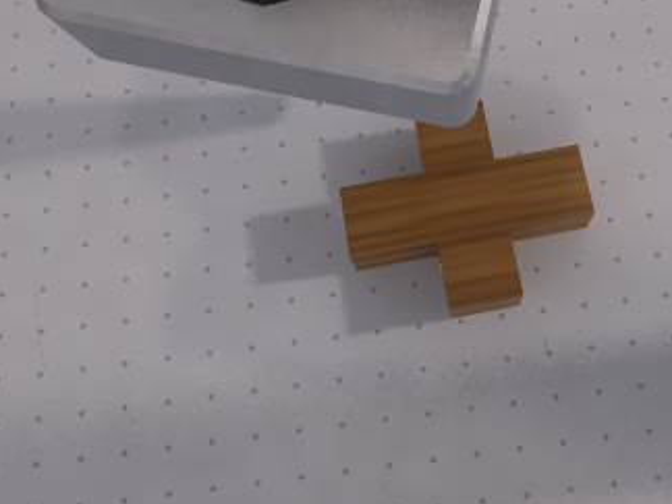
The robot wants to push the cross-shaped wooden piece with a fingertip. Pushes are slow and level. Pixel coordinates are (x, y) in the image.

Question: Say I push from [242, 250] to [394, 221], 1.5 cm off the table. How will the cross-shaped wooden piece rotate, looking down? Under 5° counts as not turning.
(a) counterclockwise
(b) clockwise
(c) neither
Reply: c

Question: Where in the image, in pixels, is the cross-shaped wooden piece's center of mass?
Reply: [466, 208]
